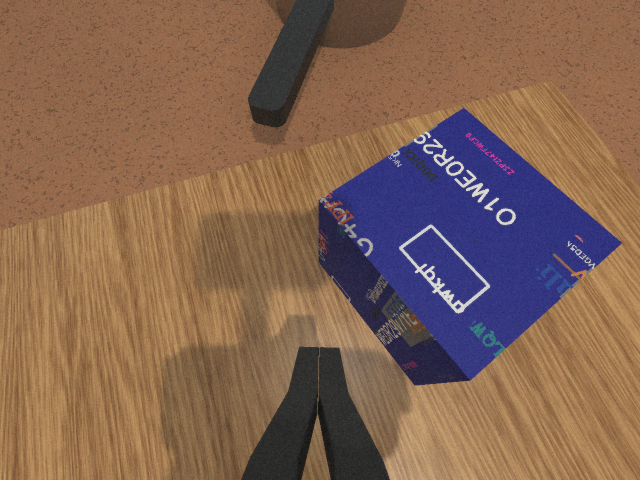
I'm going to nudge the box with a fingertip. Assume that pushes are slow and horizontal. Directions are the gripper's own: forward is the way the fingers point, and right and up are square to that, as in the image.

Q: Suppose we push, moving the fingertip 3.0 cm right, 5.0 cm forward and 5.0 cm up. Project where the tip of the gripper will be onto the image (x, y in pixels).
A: [386, 198]

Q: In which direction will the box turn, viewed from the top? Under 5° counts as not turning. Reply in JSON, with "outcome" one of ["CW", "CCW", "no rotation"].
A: {"outcome": "CW"}

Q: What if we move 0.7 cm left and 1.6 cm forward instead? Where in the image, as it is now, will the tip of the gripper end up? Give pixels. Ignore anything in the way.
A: [303, 332]

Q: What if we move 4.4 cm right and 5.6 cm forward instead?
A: [403, 288]
